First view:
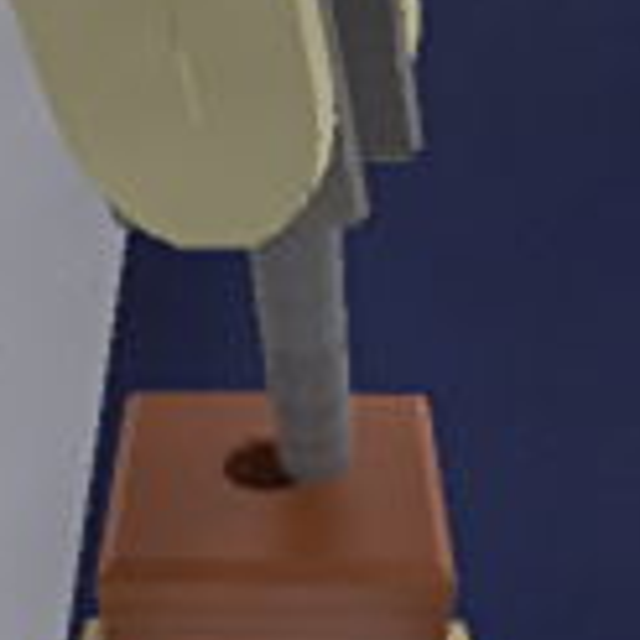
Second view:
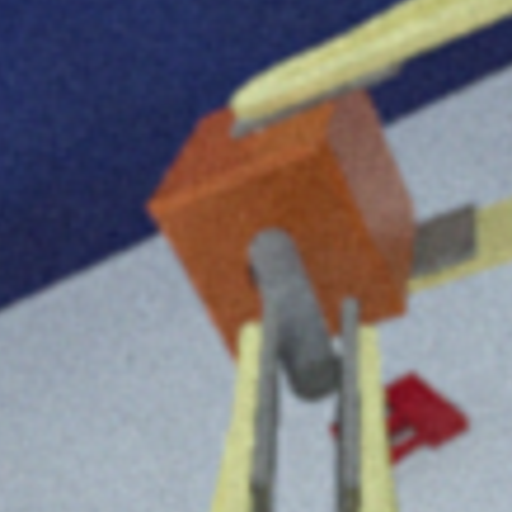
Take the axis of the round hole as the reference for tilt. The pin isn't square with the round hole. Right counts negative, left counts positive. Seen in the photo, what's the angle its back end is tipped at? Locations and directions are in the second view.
-16°
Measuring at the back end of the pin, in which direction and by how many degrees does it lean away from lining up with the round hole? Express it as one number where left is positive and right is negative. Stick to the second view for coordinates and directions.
-16°
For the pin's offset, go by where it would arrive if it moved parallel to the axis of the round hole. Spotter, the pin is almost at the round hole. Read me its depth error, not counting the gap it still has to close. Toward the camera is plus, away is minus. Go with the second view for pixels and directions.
+4.8 mm
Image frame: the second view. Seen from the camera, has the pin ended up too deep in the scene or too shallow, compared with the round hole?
Too shallow
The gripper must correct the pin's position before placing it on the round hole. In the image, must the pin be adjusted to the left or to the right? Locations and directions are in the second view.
To the right
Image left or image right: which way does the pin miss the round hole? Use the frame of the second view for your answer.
Image left
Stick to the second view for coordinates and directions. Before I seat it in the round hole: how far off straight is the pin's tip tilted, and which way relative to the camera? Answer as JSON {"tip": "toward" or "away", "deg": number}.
{"tip": "away", "deg": 7}
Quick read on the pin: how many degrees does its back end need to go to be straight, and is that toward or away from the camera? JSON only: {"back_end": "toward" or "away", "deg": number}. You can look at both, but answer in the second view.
{"back_end": "away", "deg": 7}
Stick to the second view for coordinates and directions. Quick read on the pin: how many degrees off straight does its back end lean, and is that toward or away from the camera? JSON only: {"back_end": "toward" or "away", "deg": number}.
{"back_end": "toward", "deg": 7}
